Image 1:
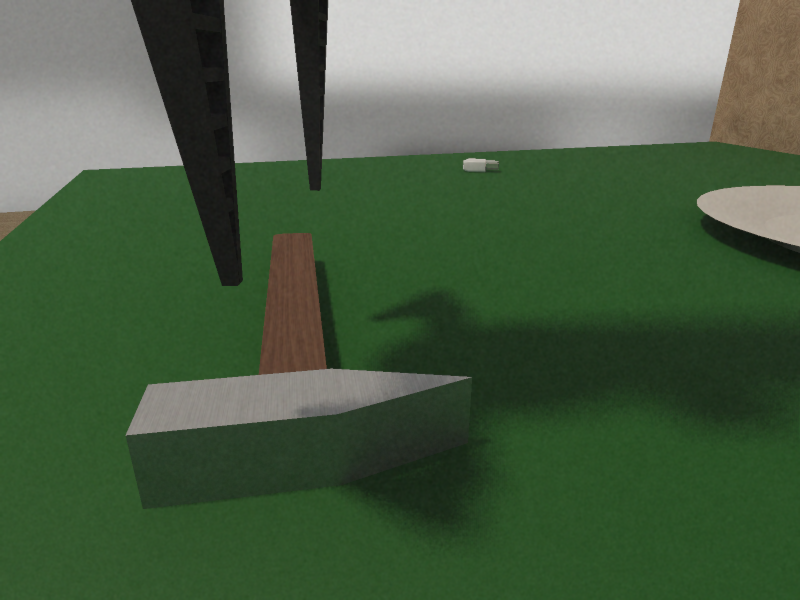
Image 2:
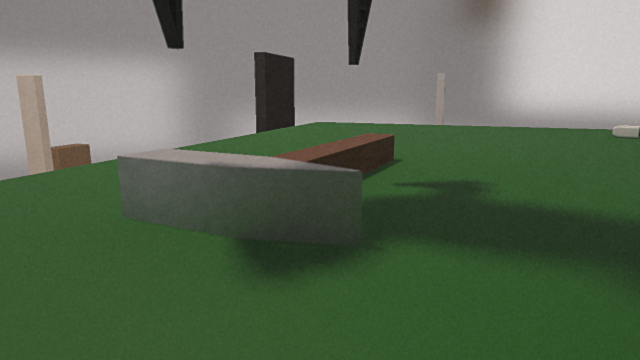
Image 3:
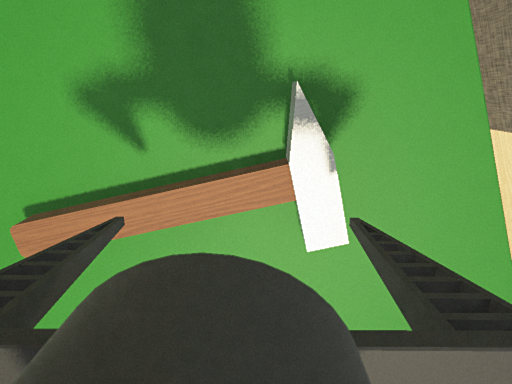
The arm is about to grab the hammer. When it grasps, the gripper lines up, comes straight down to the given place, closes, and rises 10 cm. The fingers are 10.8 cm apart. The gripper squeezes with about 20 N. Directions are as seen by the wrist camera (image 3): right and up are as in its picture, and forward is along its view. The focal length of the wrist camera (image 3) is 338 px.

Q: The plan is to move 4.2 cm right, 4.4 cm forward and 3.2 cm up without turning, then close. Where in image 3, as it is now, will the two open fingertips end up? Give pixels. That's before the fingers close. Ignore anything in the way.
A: (221, 162) and (398, 162)

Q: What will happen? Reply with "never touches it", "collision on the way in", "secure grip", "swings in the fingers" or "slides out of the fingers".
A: secure grip

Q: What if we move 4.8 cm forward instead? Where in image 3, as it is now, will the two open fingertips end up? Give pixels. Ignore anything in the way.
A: (154, 214) and (328, 214)

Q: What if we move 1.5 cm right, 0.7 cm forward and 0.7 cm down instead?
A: (159, 234) and (375, 235)

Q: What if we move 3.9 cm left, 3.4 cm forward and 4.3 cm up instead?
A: (80, 142) and (266, 142)

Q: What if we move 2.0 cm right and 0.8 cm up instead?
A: (166, 203) and (391, 204)
